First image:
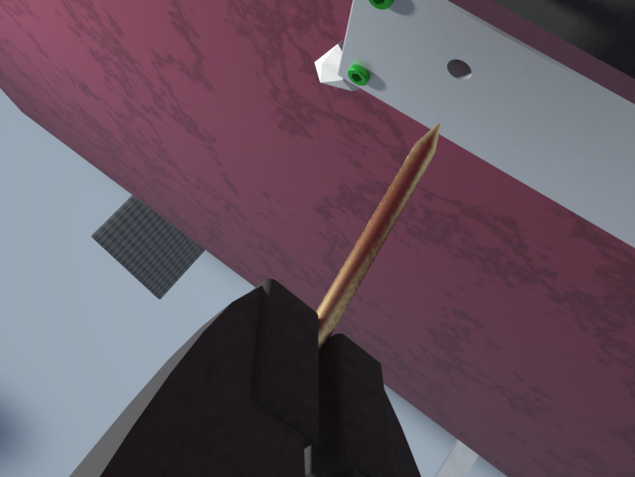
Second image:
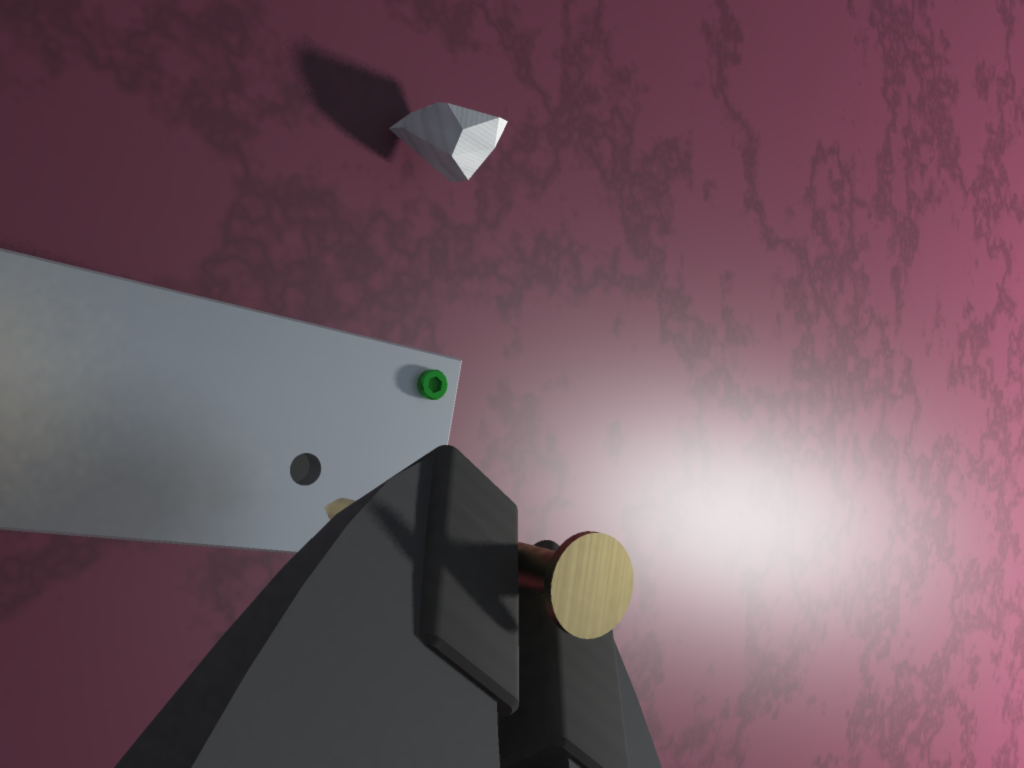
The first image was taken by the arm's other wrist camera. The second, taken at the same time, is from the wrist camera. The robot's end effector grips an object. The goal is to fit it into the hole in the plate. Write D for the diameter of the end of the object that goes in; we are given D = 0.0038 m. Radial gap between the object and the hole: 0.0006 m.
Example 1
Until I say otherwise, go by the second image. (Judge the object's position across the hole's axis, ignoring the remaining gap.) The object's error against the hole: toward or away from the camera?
Toward

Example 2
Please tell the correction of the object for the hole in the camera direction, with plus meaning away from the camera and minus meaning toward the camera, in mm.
+1.7 mm

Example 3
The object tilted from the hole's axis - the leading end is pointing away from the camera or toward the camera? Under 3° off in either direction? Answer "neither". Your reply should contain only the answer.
neither

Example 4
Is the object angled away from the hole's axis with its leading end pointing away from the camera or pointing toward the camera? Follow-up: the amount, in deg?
away, 1°

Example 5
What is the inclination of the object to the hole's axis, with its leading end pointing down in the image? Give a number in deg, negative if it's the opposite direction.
1

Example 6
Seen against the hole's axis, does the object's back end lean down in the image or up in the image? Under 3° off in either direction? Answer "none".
none
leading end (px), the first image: (439, 124)
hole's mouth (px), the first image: (459, 69)
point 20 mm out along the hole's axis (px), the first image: (410, 147)
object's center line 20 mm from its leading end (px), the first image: (386, 215)
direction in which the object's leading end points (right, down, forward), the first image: [0.50, -0.81, 0.29]
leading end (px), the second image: (326, 507)
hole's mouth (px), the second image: (305, 469)
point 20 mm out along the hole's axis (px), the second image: (359, 482)
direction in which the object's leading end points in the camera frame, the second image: [-0.54, 0.02, 0.84]
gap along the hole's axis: 0.0157 m
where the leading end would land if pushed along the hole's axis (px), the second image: (286, 494)
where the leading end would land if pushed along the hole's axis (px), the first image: (477, 61)
